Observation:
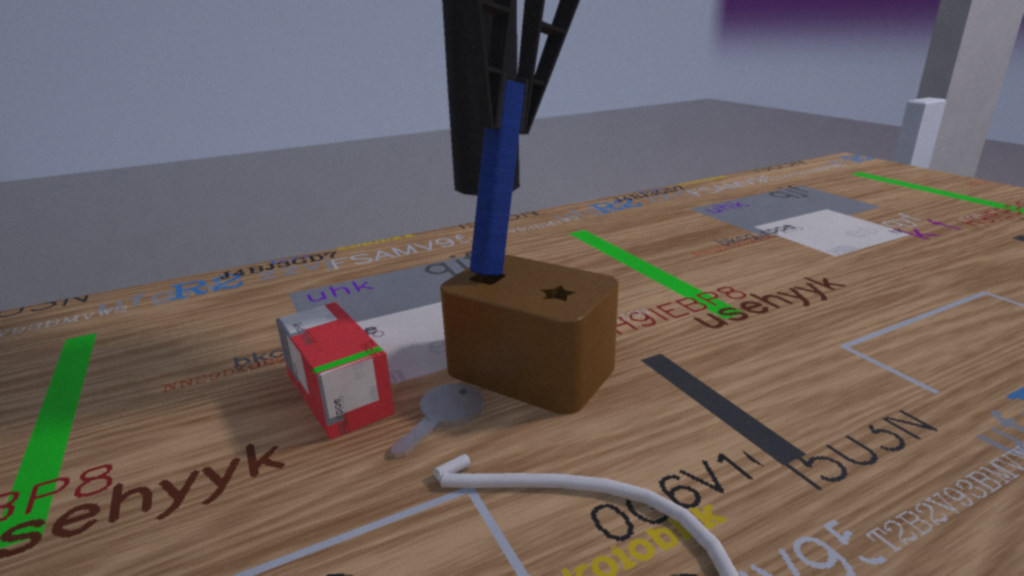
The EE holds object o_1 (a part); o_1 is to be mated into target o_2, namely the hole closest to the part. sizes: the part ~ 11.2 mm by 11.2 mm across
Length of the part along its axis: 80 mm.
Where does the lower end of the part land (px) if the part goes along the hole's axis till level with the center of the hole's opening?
(486, 276)

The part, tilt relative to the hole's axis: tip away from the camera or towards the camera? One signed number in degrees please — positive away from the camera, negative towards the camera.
-13.6

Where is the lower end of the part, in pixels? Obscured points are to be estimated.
(485, 273)

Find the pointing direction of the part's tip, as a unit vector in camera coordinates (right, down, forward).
[-0.12, 0.97, 0.19]

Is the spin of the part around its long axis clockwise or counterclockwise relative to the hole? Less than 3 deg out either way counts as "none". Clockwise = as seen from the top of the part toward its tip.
clockwise

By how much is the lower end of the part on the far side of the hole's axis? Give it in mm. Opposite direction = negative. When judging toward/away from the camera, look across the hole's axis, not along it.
+0.5

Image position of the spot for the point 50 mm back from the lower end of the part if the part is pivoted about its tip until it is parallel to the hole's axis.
(479, 159)

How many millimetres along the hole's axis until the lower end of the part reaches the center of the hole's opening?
1.8 mm

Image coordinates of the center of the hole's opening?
(487, 277)

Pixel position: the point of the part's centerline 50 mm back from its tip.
(499, 157)

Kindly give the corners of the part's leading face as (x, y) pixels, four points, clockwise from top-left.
(469, 271), (487, 270), (501, 275), (484, 275)
